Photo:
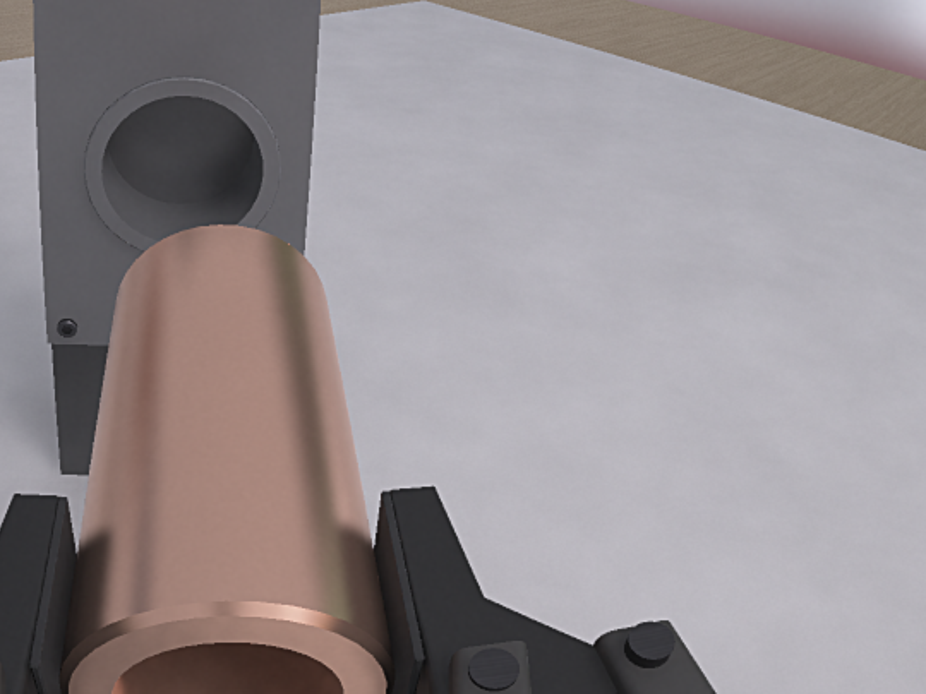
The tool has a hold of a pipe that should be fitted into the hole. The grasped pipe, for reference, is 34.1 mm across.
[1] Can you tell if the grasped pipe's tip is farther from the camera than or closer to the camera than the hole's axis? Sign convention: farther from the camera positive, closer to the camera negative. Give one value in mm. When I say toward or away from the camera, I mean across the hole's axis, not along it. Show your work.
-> Tip at (221, 316), hole at (182, 172)
Gap along the axis ≈ 75.0 mm
Pushed straight in, it lands at (201, 145)
Its miss has a component of 25.2 px closer to the camera
Scale that way ≈ 3.92 px/mm
Offset = 25.2 / 3.92 = 6.4 mm
Answer: -6.4
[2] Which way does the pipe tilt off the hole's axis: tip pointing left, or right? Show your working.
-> Tip at (221, 316)
50 mm back along its center line: (225, 553)
If it were straight, that would be at (247, 538)
The difference has a component of 22.9 px left
At about 8.65 px/mm, that's 22.9 / 8.65 = 2.6 mm
Its back end leans asin(2.6 / 50) = 3° that way, so its tip points right
Answer: Right
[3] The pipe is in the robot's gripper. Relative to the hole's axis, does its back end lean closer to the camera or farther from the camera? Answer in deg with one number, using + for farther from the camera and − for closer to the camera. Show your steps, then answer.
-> If it were straight, the pipe would be seen about 32° from end-on
It's seen about 35° from end-on
Its back end leans 35 - 32 = 3° farther from the camera, so its tip points closer to the camera
Answer: +3
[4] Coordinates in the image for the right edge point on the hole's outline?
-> (263, 165)
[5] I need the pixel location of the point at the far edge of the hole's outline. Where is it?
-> (188, 243)
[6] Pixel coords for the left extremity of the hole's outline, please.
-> (102, 178)
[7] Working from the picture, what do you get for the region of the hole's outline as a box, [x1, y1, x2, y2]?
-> [102, 96, 262, 243]
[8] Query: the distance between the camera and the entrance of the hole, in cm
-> 22.1 cm
